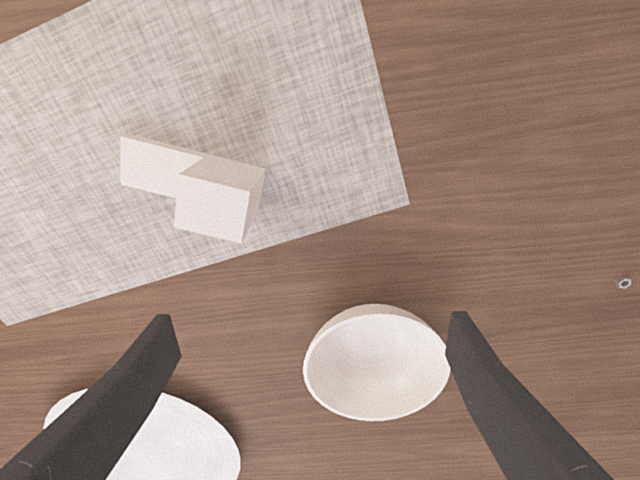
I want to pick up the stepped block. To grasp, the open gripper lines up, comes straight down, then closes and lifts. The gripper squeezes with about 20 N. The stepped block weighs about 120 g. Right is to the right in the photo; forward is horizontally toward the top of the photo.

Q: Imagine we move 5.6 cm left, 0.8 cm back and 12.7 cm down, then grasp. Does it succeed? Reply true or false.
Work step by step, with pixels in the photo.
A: Open fingertips: (173, 226) and (315, 223)
Their height above the table: 4.0 cm
Way in: clear.
The fingers overlap it by 2.1 cm from their tips.
Width at the pads: 4.6 cm
Once gripped, the pads press on it about 5° from head-on.
Weight: about 120 g
Center of mass: (210, 189), 2.3 cm horizontally from the middle of where it's gripped
The pads can hold that.
Answer: true
